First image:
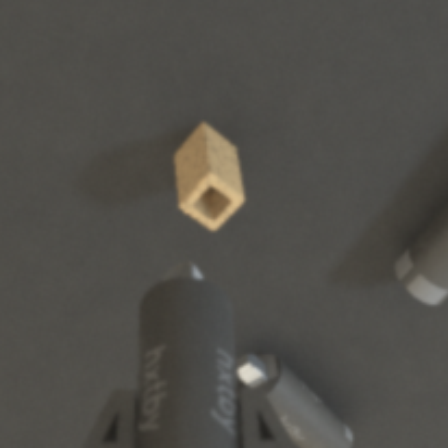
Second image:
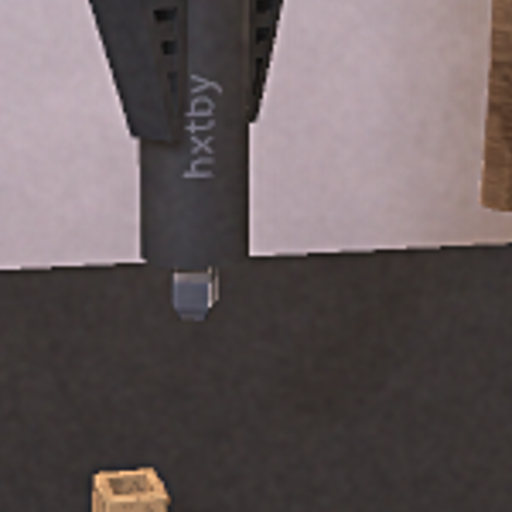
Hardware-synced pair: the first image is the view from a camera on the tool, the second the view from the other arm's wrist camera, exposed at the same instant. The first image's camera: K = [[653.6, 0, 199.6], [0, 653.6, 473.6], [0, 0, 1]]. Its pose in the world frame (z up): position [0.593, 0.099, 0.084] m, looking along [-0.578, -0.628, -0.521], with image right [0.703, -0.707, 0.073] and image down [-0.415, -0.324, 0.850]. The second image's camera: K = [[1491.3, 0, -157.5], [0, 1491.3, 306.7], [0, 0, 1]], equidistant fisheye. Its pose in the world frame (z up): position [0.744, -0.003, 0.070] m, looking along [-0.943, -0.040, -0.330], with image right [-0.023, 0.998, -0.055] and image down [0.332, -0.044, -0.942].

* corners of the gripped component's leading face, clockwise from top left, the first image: (170, 268), (189, 260), (199, 275), (180, 282)
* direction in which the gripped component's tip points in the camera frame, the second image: [0.06, 0.96, 0.26]
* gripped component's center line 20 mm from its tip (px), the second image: (194, 182)
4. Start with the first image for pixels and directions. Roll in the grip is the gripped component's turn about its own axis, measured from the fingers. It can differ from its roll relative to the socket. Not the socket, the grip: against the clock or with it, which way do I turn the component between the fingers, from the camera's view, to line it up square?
with
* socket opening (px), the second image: (130, 484)
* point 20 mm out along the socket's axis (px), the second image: (132, 362)
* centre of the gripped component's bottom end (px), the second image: (194, 316)
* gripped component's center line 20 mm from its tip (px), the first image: (186, 363)
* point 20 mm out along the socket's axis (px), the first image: (220, 271)
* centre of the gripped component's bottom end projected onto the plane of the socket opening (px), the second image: (188, 479)
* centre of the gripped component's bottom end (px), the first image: (185, 271)
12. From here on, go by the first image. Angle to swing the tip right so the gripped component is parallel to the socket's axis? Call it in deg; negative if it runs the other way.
-3
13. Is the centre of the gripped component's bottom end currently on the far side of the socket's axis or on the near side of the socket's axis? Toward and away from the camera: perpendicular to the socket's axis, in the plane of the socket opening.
near side
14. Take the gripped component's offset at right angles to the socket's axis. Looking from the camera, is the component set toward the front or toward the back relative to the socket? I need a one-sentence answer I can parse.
It is set toward the front.
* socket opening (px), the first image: (211, 204)
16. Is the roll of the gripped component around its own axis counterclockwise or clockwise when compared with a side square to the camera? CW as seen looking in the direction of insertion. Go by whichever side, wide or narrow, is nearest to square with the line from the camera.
counterclockwise
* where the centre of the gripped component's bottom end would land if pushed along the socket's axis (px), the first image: (176, 178)
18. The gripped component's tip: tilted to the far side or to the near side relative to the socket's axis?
near side
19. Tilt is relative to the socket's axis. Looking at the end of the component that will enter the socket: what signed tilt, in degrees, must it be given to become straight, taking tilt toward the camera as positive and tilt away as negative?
-3°
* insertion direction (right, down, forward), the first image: [-0.07, -0.85, 0.52]
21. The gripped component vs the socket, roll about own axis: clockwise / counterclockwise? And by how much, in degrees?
23° clockwise
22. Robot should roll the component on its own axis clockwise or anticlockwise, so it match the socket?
anticlockwise
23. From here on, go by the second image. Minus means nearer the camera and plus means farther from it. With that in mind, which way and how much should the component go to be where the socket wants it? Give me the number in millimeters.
-2.3 mm
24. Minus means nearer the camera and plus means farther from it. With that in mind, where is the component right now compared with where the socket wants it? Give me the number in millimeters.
+2.3 mm
